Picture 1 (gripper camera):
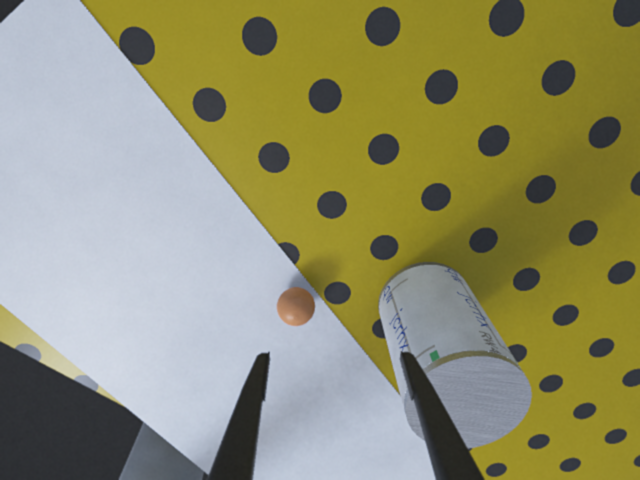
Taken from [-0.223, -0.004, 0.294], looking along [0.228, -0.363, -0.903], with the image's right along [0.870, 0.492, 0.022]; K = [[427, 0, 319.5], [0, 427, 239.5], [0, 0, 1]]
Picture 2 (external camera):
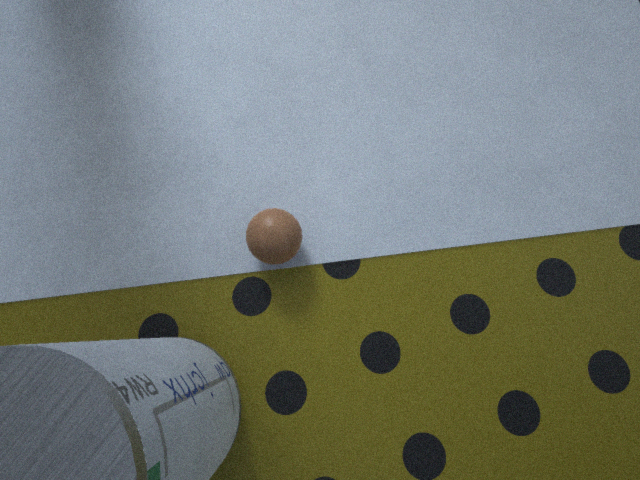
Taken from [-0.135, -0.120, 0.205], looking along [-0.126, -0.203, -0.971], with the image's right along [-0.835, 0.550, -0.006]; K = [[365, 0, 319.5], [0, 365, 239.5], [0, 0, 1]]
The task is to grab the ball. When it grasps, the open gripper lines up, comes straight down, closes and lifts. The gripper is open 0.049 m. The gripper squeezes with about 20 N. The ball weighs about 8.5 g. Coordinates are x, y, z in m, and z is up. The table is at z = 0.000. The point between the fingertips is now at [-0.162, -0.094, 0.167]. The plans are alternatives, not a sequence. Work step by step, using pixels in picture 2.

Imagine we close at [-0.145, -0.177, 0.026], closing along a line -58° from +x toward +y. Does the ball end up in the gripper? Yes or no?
Open fingertips: [234, 203] and [320, 241]
Their height above the table: 0.026 m
Way in: clear.
The fingers overlap it by 0.003 m from their tips.
They meet a corner or a slope.
That's too steep for friction to hold.
Answer: No

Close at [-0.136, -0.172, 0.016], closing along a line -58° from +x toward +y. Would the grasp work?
Open fingertips: [229, 226] and [312, 263]
Their height above the table: 0.016 m
Way in: clear.
The fingers overlap it by 0.013 m from their tips.
Width at the pads: 0.028 m
Once gripped, the pads press on it about 15° from head-on.
Weight: about 8.5 g
Center of mass: [274, 236], 0.005 m horizontally from the middle of where it's gripped
The pads can hold that.
Answer: Yes
